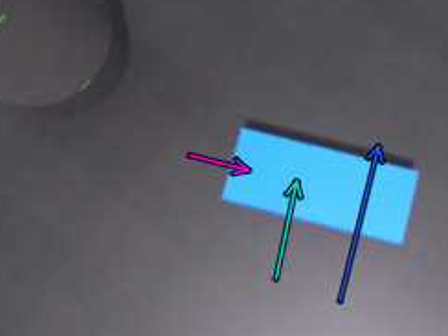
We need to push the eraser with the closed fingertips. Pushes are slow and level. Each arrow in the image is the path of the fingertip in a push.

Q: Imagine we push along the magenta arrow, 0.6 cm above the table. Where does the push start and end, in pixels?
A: From (189, 155) to (248, 170)

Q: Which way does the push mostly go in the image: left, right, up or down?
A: right

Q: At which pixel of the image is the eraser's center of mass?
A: (321, 187)

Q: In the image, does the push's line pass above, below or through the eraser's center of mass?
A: Through it

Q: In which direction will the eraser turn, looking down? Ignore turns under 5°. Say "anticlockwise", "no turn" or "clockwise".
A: no turn
